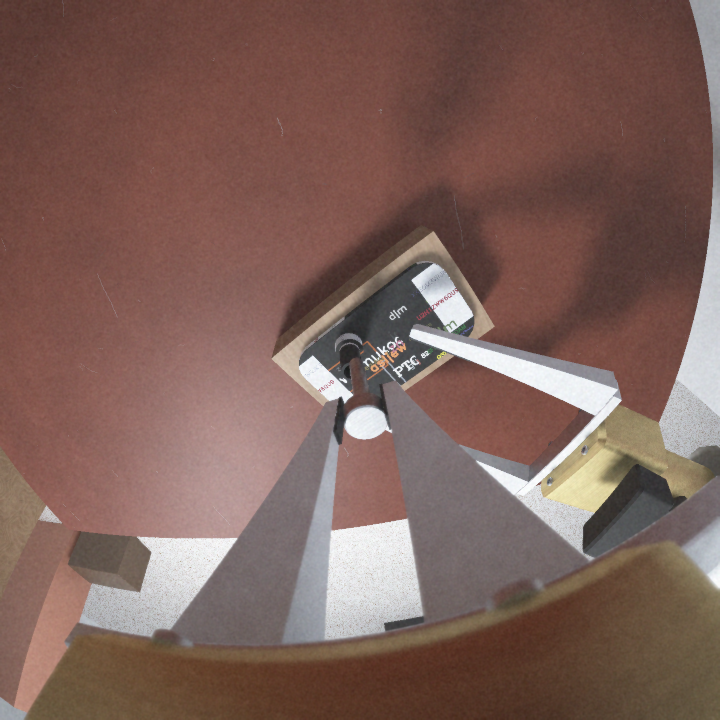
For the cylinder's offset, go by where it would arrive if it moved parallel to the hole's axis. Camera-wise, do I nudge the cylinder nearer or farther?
farther
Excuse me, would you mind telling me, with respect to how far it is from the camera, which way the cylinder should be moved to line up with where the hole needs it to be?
Farther from the camera
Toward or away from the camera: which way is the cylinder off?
Toward the camera
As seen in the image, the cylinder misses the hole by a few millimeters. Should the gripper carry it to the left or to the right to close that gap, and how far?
To the left, 2.4 mm
